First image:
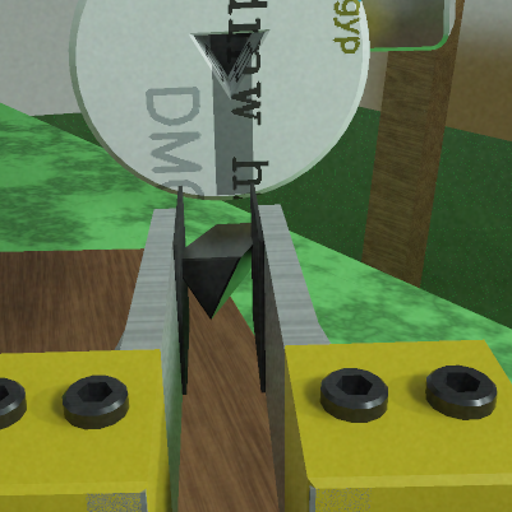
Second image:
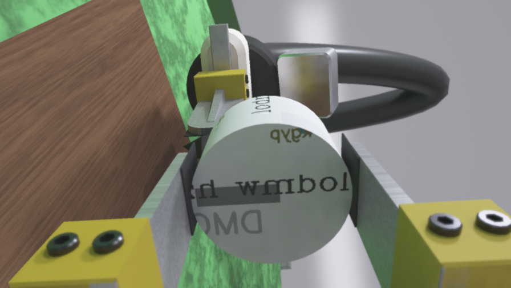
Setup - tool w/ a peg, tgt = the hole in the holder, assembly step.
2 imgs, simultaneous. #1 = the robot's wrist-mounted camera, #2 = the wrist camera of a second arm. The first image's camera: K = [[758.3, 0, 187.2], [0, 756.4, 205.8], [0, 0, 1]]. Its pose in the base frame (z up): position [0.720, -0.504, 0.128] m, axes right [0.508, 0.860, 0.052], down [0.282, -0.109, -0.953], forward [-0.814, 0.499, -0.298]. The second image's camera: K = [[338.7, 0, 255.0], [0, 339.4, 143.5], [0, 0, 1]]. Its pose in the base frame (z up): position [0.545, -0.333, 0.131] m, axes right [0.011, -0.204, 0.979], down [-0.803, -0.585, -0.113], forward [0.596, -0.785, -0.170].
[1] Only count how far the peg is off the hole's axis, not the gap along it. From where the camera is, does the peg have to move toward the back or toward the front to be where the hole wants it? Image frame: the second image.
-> front

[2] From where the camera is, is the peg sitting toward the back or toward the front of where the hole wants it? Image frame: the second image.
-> back

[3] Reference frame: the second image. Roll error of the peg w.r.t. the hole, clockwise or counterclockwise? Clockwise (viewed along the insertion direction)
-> Counterclockwise

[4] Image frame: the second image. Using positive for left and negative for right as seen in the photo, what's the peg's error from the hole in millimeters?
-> +29.6 mm

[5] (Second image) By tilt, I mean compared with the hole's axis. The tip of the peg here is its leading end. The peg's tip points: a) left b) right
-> a

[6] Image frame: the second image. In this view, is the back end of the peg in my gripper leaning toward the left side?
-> No

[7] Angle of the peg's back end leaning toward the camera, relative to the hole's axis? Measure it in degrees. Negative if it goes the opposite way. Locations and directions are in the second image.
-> -9

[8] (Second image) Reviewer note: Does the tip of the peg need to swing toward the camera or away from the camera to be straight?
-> The tip needs to swing 9° away from the camera.

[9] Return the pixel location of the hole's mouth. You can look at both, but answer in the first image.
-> (229, 54)

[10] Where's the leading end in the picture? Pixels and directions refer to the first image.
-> (246, 239)

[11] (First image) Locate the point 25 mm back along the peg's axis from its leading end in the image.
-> (212, 273)

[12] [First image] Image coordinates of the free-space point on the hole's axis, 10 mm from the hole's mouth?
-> (232, 69)

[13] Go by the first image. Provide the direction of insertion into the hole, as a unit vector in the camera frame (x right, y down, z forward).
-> [0.01, -0.40, 0.92]

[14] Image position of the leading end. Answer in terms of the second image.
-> (195, 147)

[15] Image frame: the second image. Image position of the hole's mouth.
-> (272, 151)

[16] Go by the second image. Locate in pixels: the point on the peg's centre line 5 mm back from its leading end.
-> (200, 145)

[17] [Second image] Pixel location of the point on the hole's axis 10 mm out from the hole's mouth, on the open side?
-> (271, 141)

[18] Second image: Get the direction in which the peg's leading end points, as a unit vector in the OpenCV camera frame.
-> [-0.29, 0.15, -0.95]

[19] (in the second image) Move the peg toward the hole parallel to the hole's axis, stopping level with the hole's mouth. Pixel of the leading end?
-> (193, 151)

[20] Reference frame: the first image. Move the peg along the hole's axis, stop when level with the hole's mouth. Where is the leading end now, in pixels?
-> (245, 229)
